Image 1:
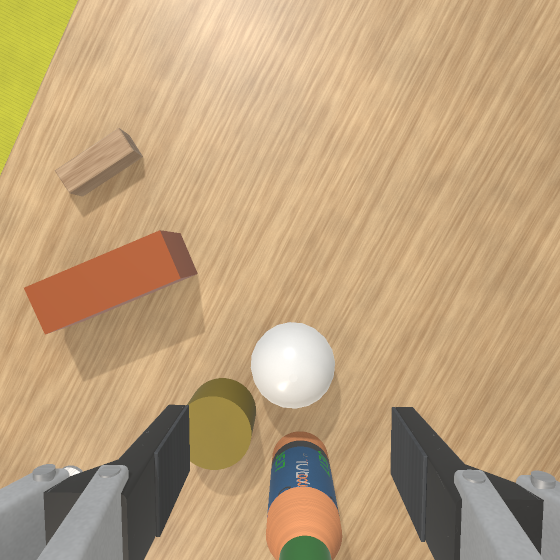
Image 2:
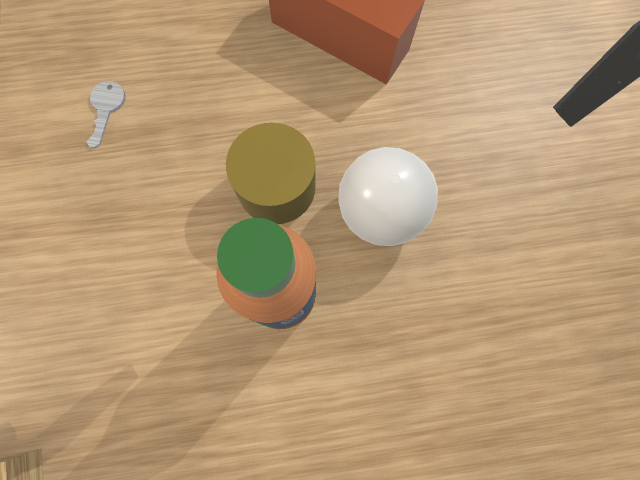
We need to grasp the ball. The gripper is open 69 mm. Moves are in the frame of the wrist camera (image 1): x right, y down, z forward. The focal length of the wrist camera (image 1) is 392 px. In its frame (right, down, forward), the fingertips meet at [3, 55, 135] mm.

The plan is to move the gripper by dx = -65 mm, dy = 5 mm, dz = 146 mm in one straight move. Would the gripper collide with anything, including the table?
Yes

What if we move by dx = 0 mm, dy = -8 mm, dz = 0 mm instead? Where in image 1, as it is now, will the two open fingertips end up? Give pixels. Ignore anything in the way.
[189, 415] and [390, 417]

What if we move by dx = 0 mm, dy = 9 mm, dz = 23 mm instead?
[203, 436] and [374, 438]

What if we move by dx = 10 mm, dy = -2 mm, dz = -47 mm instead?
[187, 511] and [498, 516]

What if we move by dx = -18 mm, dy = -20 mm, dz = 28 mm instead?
[162, 363] and [328, 364]

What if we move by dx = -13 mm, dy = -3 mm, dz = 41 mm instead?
[182, 393] and [336, 395]

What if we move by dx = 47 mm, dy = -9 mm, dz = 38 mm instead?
[315, 383] and [473, 384]

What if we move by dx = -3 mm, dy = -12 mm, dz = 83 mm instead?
[218, 356] and [343, 356]

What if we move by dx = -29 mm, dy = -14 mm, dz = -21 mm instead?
[74, 420] and [312, 422]
